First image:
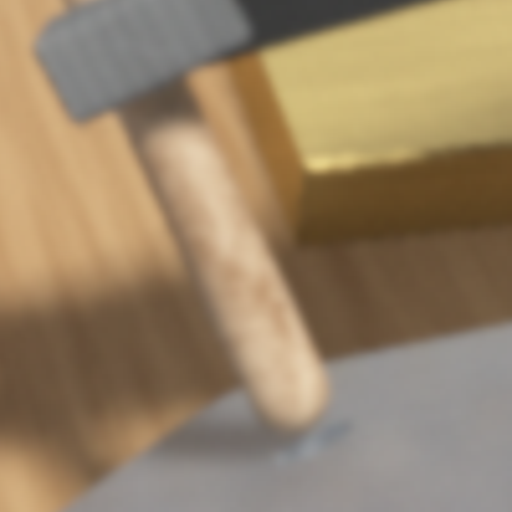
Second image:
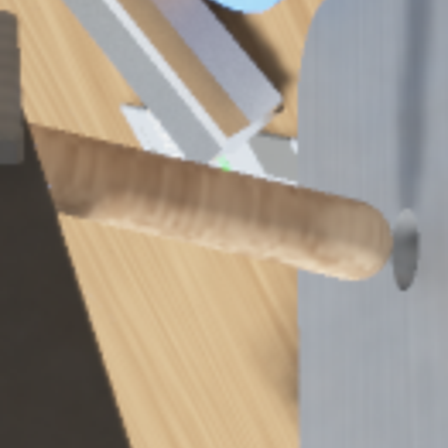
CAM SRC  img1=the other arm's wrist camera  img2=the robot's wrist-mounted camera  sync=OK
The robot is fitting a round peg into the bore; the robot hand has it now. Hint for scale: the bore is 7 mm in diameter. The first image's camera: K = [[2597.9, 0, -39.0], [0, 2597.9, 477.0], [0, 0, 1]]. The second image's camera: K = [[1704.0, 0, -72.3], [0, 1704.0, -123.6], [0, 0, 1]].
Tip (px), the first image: [305, 428]
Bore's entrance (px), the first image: [313, 443]
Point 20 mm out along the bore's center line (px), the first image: [207, 235]
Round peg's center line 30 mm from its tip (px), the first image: [155, 105]
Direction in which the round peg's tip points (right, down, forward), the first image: [0.43, 0.90, 0.04]
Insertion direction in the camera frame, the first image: [0.47, 0.86, 0.19]
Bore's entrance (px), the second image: [405, 249]
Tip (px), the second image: [388, 247]
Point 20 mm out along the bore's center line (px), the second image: [174, 227]
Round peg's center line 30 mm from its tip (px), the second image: [53, 170]
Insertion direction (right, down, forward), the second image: [0.99, 0.10, 0.03]
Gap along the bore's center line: 1.5 mm
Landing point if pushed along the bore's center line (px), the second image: [405, 249]
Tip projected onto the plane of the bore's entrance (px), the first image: [313, 443]
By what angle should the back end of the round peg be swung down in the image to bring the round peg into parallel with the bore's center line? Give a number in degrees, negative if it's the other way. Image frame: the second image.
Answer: 7.1
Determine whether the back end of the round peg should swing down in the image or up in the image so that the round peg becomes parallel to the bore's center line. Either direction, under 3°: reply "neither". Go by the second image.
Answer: Down
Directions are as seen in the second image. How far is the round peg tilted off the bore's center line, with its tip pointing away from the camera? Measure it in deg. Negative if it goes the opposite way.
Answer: 5.9
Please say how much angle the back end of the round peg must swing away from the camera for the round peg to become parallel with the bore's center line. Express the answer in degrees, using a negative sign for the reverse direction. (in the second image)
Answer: 5.9
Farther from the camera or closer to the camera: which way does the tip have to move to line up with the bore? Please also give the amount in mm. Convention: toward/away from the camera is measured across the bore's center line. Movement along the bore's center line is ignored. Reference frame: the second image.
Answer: 0.0 mm
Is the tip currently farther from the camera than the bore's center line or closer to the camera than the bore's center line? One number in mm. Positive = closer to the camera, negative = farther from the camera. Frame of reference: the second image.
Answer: 0.0
